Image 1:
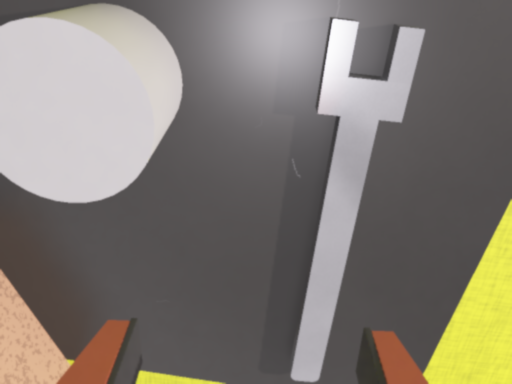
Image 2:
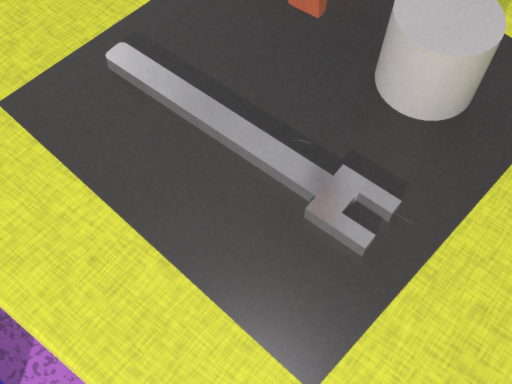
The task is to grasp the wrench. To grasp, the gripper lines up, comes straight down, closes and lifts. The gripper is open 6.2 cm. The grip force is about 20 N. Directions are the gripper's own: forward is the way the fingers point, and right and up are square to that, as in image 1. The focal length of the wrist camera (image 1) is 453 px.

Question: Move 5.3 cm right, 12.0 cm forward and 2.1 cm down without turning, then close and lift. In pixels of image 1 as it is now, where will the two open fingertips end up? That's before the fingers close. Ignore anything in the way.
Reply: [296, 209] and [411, 213]

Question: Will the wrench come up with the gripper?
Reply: Yes.
